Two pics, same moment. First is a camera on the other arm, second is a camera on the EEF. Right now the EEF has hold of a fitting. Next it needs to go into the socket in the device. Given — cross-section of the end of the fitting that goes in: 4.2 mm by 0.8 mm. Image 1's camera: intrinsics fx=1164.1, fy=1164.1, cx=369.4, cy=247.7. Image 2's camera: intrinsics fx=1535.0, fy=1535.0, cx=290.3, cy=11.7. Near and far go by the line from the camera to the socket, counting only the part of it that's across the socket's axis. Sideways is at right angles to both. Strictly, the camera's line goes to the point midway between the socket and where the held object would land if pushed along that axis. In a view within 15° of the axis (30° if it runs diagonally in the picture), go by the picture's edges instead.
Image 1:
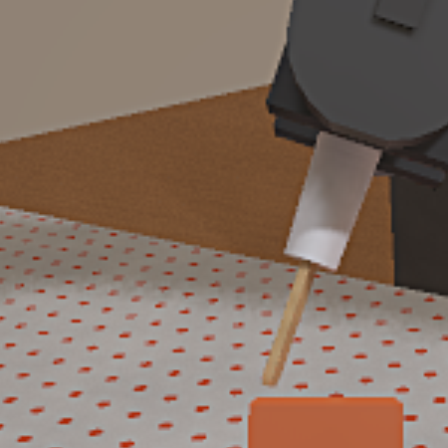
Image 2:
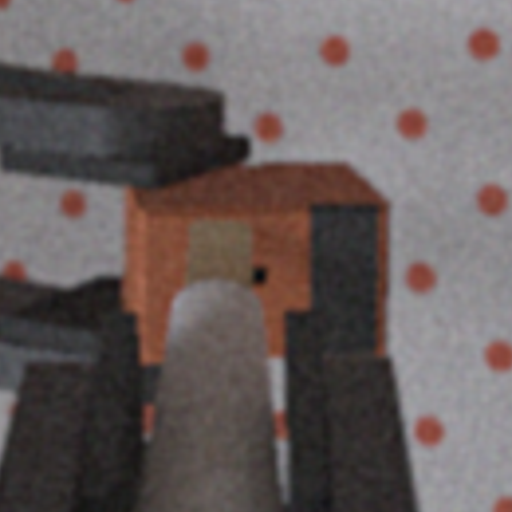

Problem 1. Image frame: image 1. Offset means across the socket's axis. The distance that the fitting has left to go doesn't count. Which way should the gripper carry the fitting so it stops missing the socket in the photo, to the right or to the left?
It should carry it to the right.

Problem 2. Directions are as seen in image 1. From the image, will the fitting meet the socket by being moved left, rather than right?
No

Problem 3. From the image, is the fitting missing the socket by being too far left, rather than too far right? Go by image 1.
Yes

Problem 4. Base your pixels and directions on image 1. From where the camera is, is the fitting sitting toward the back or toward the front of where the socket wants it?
front

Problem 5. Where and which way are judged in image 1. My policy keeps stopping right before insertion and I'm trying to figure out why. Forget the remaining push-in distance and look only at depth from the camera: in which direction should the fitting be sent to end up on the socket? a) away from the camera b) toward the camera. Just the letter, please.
a

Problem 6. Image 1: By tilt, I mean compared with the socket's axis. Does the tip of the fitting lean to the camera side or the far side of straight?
It leans to the far side, by 9.1°.

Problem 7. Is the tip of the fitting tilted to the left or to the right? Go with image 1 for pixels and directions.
The tip is tilted to the left.
